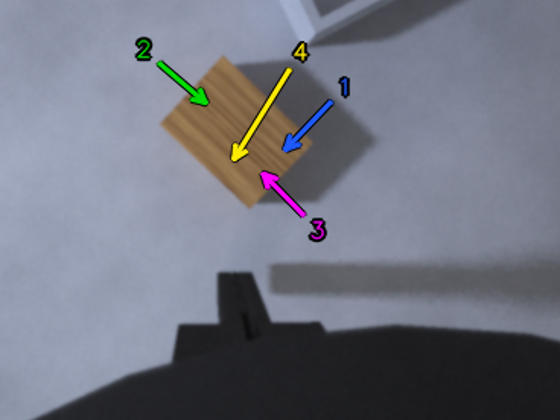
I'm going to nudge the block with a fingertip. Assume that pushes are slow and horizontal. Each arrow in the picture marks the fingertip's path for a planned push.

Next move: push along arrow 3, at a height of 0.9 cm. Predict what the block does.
It slides along with almost no turn.
